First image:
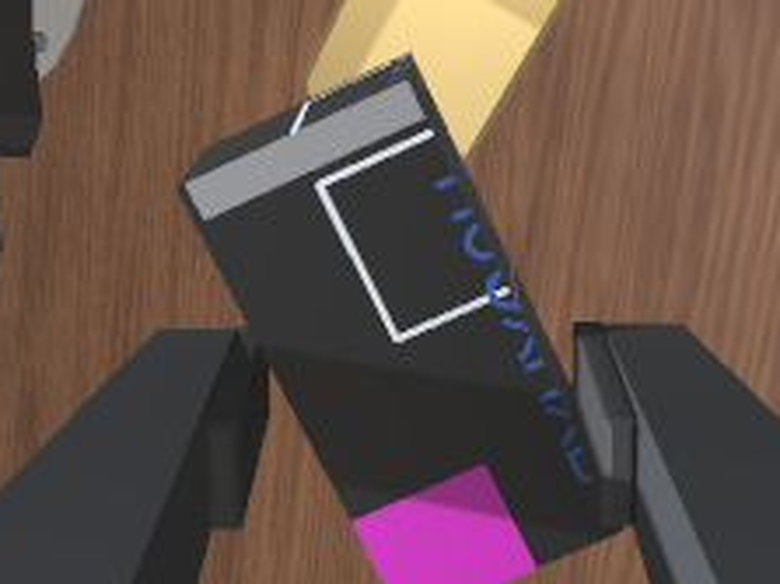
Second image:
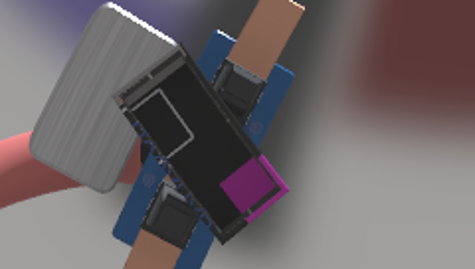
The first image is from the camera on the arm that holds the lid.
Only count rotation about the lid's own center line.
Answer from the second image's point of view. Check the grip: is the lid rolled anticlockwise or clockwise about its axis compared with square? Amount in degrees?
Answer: clockwise, 25°

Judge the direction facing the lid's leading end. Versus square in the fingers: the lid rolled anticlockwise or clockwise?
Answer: clockwise
